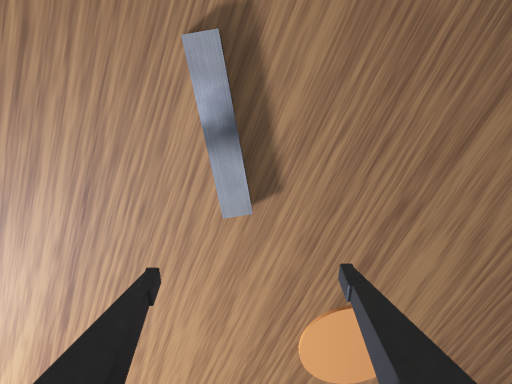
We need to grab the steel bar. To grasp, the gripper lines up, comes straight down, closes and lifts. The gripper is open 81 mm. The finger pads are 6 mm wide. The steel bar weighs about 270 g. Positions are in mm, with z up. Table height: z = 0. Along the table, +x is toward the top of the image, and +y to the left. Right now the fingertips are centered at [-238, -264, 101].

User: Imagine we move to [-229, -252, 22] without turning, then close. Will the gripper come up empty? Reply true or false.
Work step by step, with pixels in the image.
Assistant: Open fingertips: [168, 187] and [293, 185]
Their height above the table: 22 mm
Way in: clear.
Between the pads: nothing. They close 9 mm short of it.
Answer: true
